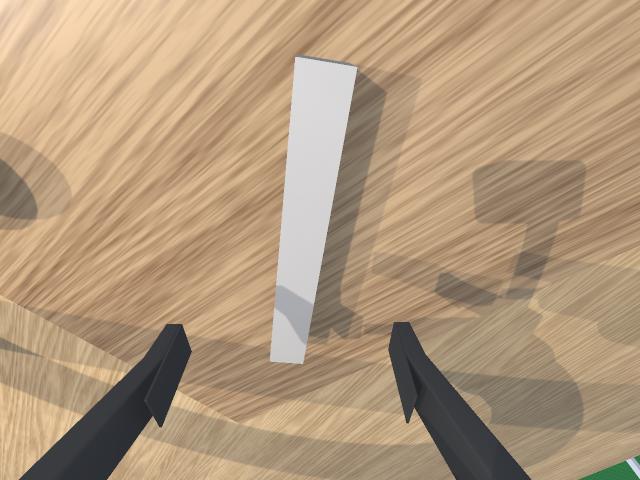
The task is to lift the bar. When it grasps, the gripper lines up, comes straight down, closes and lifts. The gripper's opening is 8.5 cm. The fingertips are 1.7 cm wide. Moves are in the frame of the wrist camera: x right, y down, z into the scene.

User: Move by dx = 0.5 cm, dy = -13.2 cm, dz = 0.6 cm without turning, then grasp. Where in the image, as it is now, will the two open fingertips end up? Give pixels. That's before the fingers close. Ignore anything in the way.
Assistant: [206, 32] and [399, 34]

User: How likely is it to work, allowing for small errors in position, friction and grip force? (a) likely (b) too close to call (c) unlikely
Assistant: c

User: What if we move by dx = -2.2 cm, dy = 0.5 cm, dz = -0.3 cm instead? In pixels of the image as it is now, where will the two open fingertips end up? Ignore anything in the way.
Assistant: [130, 352] and [339, 350]

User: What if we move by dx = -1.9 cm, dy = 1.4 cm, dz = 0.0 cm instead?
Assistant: [142, 371] and [346, 369]

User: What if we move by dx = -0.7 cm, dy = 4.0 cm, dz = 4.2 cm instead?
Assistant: [208, 385] and [361, 383]

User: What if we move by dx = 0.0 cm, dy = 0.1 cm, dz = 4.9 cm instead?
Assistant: [225, 311] and [371, 310]

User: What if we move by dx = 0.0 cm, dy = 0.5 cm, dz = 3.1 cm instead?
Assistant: [213, 327] and [376, 326]

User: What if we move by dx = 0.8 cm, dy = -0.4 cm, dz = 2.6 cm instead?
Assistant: [226, 313] and [393, 312]

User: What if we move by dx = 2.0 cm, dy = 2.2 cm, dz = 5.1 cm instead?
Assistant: [260, 346] and [404, 344]

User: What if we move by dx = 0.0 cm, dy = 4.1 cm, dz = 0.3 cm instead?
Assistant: [190, 431] and [388, 428]
